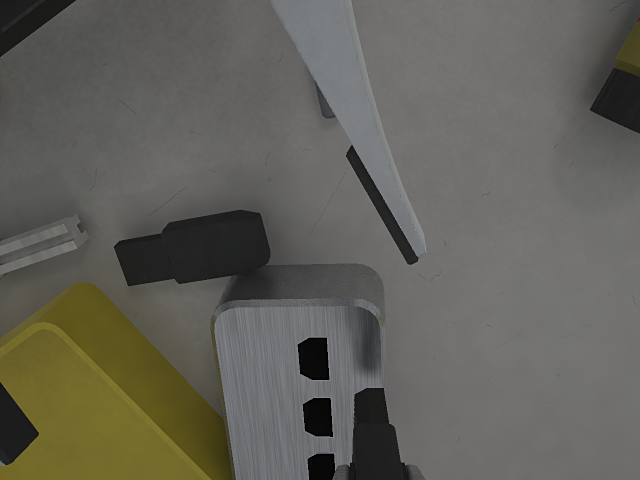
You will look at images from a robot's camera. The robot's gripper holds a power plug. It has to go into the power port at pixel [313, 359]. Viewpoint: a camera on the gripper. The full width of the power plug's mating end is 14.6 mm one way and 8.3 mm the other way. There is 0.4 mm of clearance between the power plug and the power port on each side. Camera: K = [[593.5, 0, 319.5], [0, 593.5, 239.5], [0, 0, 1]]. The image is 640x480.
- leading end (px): (368, 408)
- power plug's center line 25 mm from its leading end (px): (375, 474)
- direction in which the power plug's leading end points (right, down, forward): [0.00, -0.40, 0.92]
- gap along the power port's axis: 13.1 mm
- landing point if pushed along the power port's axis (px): (368, 380)
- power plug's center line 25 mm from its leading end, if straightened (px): (368, 472)
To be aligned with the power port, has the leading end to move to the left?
yes
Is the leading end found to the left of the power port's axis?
no
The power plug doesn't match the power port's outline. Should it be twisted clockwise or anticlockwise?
anticlockwise
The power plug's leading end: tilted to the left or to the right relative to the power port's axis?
left
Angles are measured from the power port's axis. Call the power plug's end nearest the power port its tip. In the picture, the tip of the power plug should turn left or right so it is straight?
right
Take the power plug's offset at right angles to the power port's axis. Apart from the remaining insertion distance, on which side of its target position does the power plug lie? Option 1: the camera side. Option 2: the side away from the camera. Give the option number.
2
